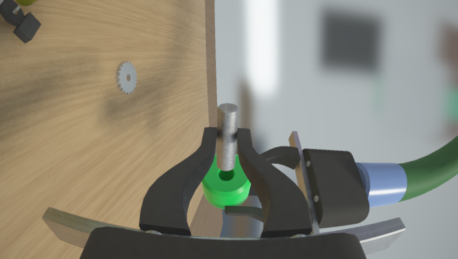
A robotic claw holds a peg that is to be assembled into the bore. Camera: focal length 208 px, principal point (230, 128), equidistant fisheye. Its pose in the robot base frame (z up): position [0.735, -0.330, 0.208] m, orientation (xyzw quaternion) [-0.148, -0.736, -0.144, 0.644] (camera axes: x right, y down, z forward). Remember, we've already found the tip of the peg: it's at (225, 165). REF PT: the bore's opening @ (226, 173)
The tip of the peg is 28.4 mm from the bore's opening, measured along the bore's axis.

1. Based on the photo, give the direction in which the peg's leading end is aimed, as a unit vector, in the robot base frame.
[-0.10, 0.99, -0.09]
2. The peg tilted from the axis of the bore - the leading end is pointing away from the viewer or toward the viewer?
Toward
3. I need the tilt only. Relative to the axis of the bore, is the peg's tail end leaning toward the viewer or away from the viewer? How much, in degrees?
Away, 17.1°
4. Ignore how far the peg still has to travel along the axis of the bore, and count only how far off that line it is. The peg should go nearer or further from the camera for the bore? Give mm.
Further, 11 mm.
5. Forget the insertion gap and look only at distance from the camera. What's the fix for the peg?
Move it away from the camera.
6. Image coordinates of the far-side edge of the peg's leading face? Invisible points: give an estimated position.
(225, 160)
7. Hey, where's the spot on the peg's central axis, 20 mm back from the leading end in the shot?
(226, 136)
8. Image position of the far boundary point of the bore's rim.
(226, 167)
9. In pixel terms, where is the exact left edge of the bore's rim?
(218, 173)
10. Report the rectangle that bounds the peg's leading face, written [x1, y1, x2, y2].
[217, 160, 233, 170]
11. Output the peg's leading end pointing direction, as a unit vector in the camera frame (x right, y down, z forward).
[-0.05, 0.87, 0.50]
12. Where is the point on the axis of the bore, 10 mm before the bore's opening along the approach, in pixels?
(226, 166)
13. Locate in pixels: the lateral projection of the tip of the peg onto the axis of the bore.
(226, 150)
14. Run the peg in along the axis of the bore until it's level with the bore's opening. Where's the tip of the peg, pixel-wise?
(225, 187)
